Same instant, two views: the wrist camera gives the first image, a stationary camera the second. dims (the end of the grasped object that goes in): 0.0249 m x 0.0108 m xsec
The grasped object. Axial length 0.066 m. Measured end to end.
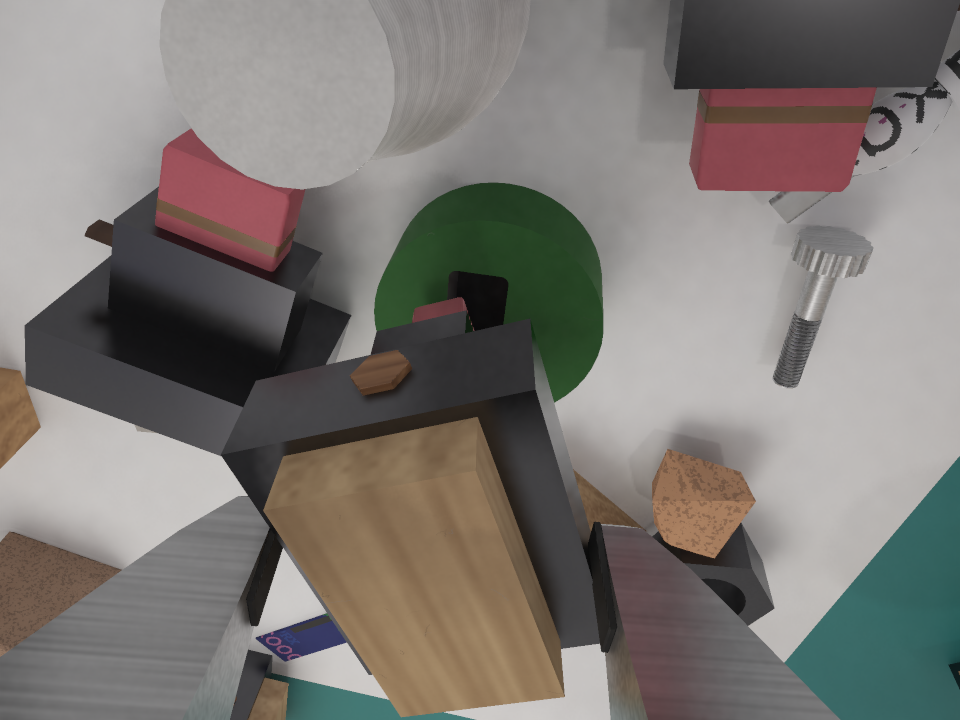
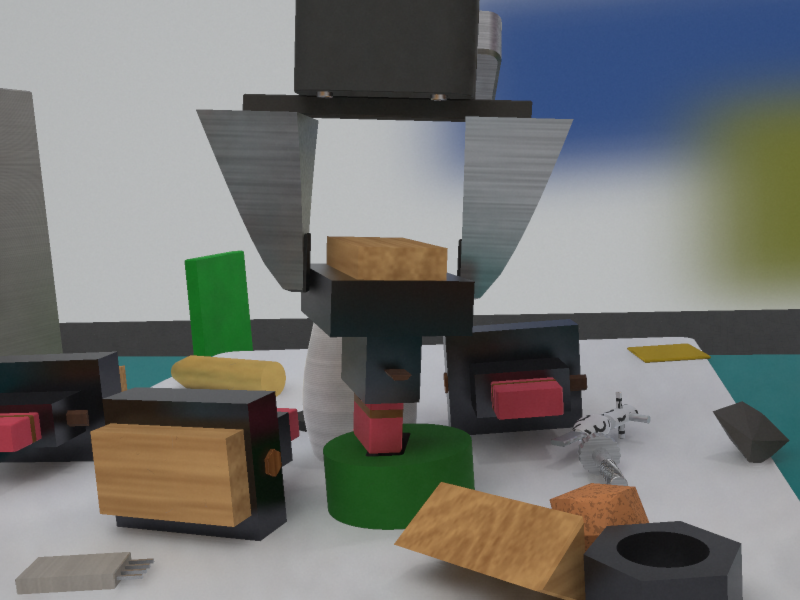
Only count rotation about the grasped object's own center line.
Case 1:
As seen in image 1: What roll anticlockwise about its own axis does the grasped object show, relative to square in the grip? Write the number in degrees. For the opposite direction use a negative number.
21
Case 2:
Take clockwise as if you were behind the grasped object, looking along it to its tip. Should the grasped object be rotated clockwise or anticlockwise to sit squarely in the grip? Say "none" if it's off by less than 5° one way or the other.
Clockwise
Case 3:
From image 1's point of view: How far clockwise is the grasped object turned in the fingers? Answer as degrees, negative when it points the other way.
-21
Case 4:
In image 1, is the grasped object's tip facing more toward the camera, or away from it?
Away
